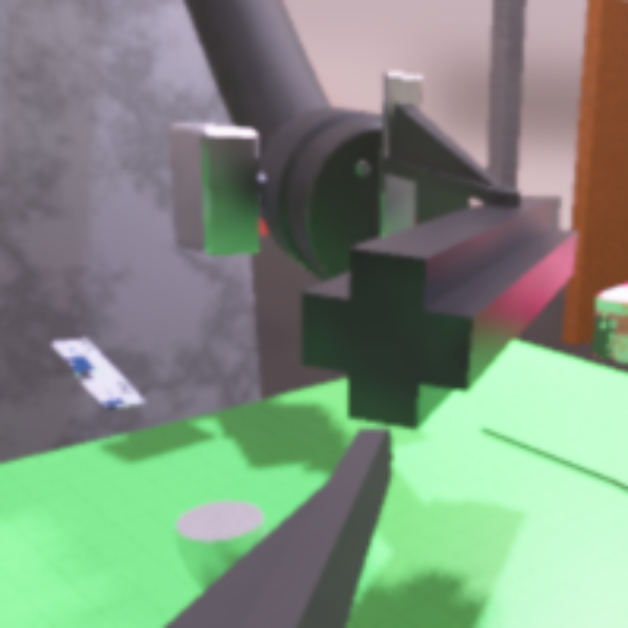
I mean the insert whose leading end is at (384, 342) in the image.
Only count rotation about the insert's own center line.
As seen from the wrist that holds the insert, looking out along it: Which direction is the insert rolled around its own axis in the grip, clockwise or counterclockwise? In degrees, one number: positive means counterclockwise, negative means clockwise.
0
